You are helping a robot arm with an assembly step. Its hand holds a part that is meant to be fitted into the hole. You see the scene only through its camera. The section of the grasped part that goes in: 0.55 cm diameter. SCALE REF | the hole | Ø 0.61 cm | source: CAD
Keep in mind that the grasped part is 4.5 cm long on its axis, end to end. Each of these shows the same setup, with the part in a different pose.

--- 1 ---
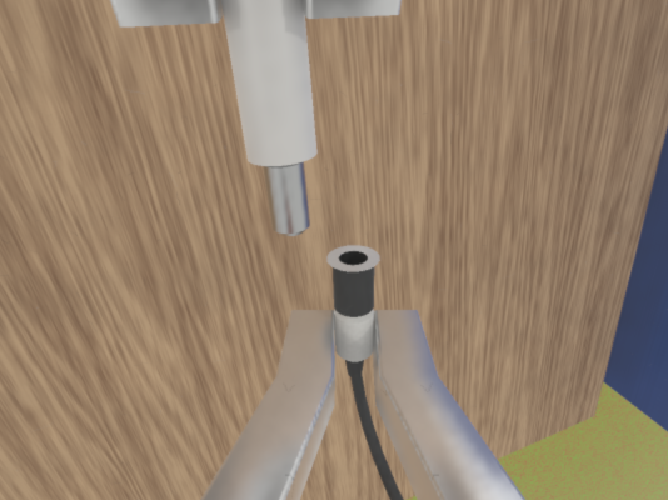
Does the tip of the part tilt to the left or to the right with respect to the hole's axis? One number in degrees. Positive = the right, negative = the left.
2.0
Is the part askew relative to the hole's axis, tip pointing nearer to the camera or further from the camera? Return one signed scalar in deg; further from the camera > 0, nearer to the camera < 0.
-0.4
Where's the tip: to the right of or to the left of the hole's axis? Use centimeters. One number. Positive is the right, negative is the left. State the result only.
-1.0
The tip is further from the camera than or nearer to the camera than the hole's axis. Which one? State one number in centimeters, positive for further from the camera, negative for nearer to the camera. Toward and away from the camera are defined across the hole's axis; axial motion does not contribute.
-2.3
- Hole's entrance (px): x=353, y=258
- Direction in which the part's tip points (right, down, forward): [0.07, 0.86, 0.50]
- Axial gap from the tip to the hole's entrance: 1.8 cm

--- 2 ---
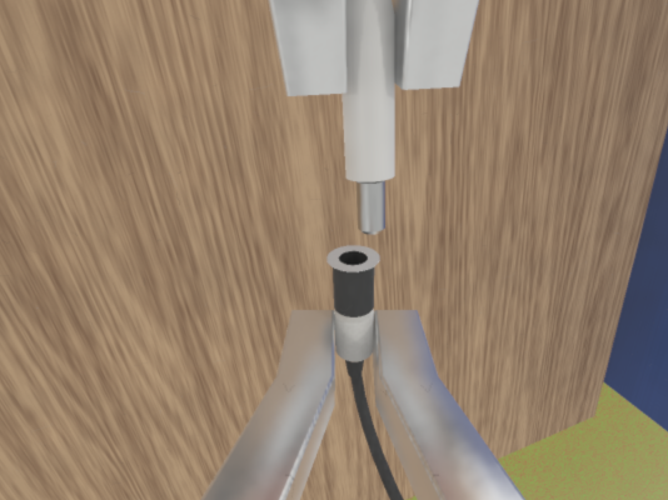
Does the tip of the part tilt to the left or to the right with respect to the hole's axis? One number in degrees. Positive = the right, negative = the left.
1.7
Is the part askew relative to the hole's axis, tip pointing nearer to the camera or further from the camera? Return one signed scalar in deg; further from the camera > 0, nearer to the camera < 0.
-6.5
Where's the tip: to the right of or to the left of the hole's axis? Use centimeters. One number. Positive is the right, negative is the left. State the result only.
0.4
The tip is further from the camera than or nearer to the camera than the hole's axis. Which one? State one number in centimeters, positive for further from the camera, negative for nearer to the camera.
-0.1
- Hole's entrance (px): x=353, y=258
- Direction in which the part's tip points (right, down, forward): [0.06, 0.91, 0.40]
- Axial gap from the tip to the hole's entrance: 0.7 cm

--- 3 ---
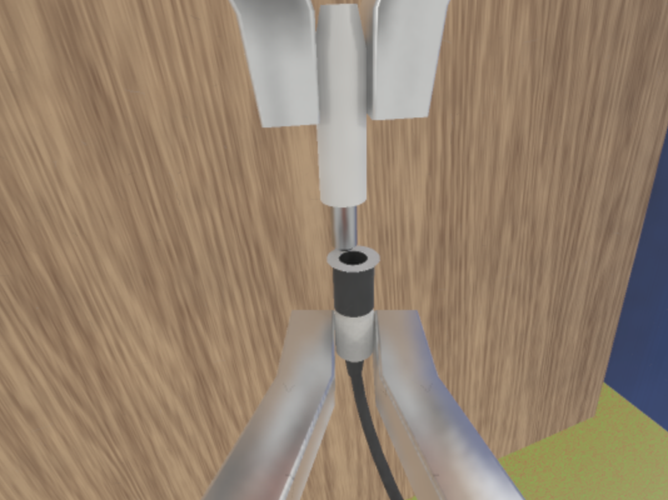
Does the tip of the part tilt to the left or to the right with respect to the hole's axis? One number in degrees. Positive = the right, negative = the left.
0.0
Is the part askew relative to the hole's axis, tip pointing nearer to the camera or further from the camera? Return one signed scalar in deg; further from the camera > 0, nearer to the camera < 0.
0.0
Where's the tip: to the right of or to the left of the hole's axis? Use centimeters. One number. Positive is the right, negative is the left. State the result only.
-0.2
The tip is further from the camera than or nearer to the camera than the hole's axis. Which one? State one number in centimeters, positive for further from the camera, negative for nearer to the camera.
0.3
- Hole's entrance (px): x=353, y=258
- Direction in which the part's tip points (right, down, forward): [0.03, 0.86, 0.51]
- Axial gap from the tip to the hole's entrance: 0.1 cm

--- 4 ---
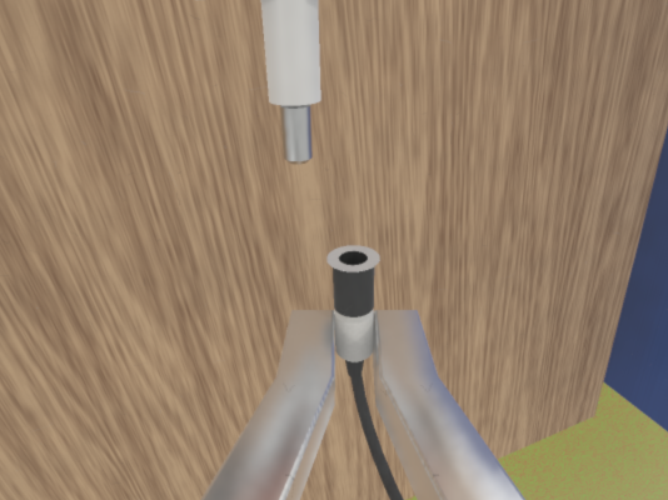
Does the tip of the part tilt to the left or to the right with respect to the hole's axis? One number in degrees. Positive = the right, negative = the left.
-1.1
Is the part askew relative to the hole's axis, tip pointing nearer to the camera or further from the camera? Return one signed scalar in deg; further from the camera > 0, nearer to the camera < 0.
-0.9
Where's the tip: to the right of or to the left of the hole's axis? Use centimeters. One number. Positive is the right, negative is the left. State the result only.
-1.0
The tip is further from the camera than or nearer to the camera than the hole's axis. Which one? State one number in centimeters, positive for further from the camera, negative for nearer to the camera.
0.2
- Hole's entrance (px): x=353, y=258
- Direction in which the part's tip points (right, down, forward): [0.02, 0.87, 0.49]
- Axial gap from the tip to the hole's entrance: 2.0 cm

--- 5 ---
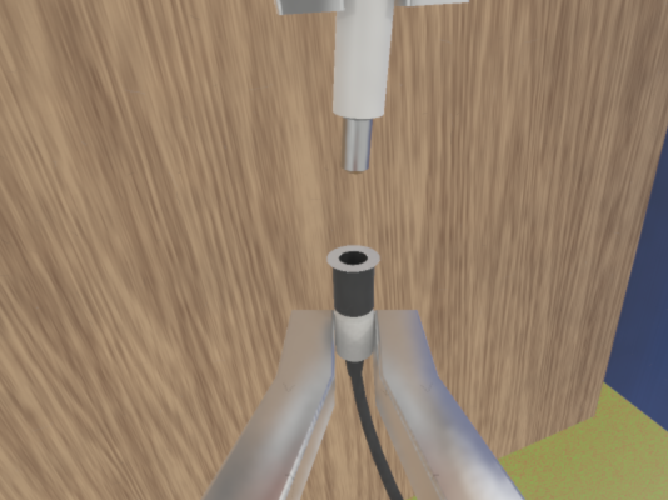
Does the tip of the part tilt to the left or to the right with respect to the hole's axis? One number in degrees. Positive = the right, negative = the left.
-4.2
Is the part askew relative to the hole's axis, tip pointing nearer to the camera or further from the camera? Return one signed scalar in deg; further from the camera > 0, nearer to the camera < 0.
1.5
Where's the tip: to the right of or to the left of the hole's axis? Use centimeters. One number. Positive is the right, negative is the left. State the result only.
0.0
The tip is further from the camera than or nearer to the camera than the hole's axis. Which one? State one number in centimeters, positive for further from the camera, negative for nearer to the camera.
0.2
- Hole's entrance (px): x=353, y=258
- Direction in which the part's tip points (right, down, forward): [-0.04, 0.85, 0.53]
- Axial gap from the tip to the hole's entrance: 1.8 cm

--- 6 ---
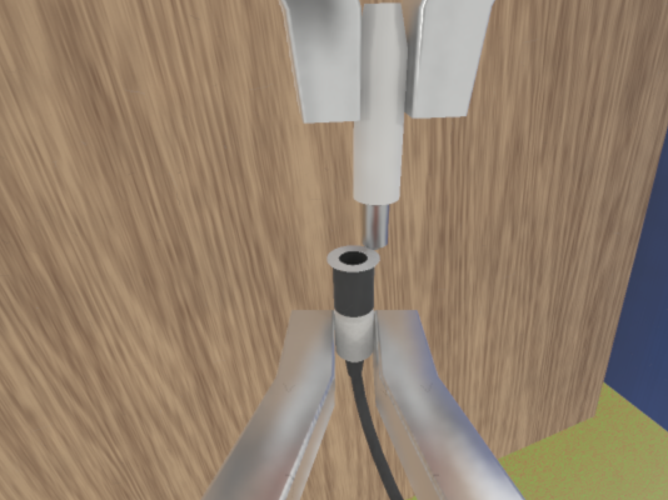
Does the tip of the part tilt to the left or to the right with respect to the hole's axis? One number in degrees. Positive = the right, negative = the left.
-1.0
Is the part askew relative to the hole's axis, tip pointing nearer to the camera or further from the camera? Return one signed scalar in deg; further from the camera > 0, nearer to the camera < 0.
-1.2
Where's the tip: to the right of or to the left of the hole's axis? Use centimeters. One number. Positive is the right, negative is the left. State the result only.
0.4
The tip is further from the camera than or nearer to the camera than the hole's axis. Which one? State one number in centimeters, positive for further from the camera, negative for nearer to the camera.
0.3
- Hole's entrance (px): x=353, y=258
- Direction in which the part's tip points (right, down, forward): [0.02, 0.87, 0.49]
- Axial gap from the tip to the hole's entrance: 0.1 cm

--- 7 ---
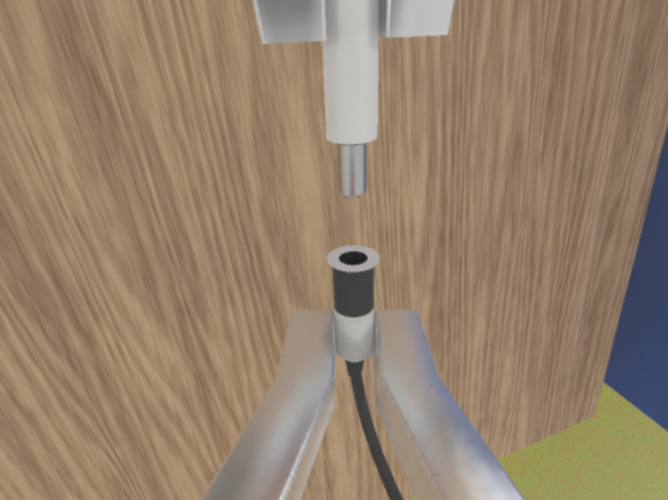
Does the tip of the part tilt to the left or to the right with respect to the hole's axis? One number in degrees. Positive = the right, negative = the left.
0.0
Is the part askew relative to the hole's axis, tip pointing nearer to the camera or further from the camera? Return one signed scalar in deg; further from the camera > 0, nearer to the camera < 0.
0.0
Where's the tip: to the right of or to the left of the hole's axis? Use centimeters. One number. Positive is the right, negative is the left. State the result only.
0.0
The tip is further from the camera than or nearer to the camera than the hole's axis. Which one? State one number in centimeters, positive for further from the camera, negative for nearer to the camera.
0.0
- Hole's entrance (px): x=353, y=258
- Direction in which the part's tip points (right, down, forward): [0.03, 0.86, 0.51]
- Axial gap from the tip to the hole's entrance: 1.4 cm

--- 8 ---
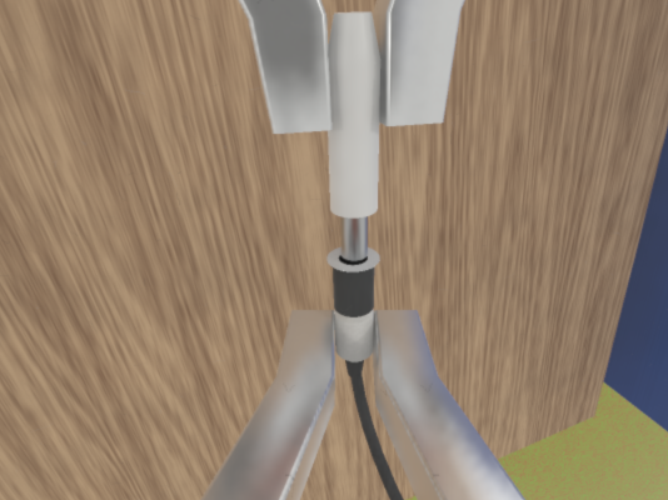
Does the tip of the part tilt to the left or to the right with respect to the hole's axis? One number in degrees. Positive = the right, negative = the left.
-0.3
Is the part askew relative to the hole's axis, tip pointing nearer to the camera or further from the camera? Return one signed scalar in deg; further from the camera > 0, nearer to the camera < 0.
-0.2
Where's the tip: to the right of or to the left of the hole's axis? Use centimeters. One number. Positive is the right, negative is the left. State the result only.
0.0
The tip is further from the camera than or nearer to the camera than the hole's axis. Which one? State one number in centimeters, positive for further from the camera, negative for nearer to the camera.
0.0
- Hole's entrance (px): x=353, y=258
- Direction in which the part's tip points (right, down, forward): [0.03, 0.86, 0.50]
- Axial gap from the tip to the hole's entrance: 0.0 cm
